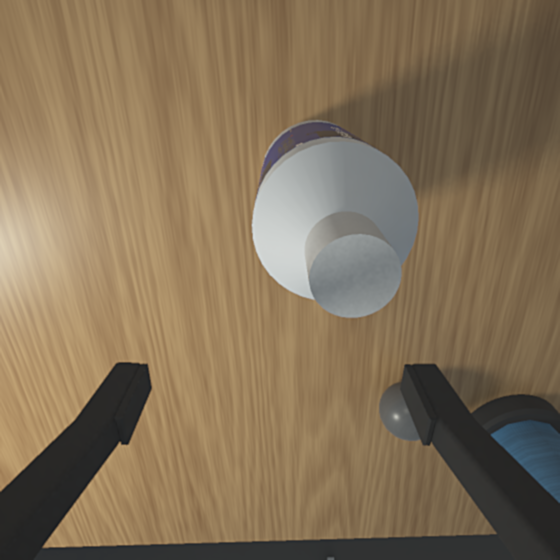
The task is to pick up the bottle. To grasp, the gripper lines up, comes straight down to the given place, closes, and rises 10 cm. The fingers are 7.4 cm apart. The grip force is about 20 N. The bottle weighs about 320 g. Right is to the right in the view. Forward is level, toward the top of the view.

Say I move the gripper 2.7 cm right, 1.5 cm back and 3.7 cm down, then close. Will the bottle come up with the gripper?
No.
